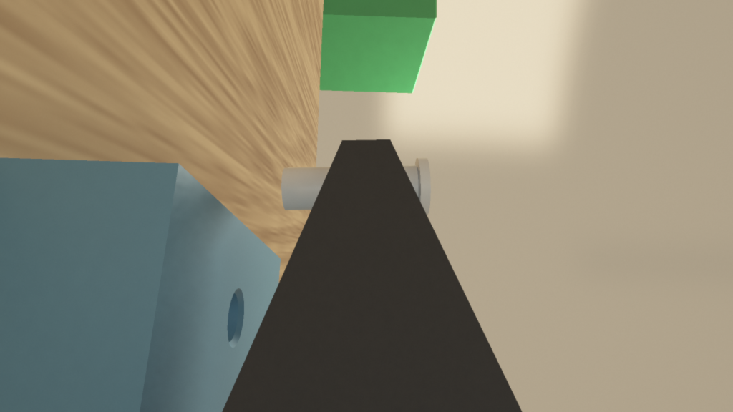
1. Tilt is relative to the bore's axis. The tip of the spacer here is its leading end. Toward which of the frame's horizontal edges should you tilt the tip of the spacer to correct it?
Toward the top edge
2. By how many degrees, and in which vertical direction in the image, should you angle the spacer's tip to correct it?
3° up
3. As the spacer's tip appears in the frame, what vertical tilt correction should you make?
Tip tilted up
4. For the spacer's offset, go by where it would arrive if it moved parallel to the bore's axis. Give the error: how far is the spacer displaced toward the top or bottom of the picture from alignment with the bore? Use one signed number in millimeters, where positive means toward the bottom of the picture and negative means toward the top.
-26.6 mm
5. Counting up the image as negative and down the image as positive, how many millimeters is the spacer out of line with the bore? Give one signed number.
-26.6 mm
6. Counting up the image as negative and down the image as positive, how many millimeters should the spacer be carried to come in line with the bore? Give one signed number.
+26.6 mm
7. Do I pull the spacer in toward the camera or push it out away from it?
Pull it in toward the camera, 4.6 mm.
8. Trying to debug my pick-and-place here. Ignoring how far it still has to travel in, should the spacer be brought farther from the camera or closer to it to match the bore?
Closer
